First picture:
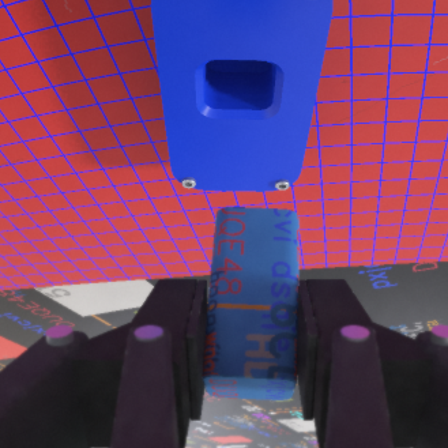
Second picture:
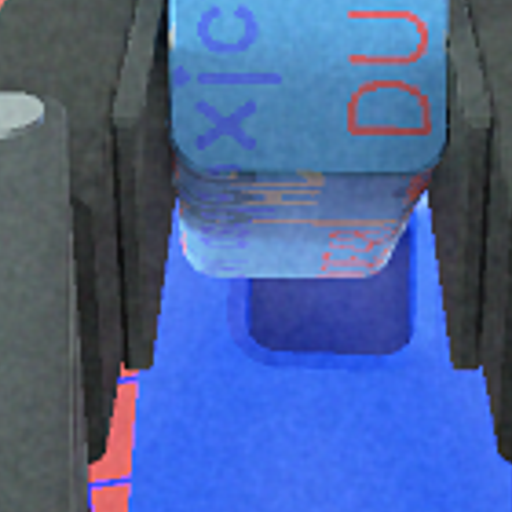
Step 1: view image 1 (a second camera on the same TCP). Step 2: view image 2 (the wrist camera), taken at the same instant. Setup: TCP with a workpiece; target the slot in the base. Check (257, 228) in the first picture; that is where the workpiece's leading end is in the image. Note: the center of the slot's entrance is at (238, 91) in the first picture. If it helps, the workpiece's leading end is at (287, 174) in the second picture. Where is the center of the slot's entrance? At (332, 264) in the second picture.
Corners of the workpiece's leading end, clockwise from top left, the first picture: (215, 205), (300, 208), (294, 249), (219, 246)
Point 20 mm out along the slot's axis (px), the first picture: (237, 147)
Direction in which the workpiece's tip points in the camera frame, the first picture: [0.05, -0.92, 0.38]
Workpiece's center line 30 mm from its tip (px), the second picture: (304, 71)
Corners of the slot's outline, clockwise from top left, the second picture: (251, 177), (419, 185), (416, 355), (242, 347)
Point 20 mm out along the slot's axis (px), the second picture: (336, 228)
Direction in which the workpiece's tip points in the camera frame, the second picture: [-0.05, 0.32, 0.95]
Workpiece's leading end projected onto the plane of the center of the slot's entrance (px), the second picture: (290, 265)
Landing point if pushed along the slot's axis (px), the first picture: (256, 91)

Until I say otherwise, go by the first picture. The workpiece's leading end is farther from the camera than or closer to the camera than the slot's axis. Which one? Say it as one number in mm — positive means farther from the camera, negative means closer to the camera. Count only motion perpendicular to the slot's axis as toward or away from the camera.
-0.1

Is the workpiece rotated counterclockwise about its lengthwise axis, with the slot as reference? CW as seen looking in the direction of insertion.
Yes

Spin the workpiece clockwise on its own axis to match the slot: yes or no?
Yes

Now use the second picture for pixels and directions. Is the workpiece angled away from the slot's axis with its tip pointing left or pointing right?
Left

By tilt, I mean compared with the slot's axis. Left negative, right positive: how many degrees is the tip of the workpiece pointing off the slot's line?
-3°
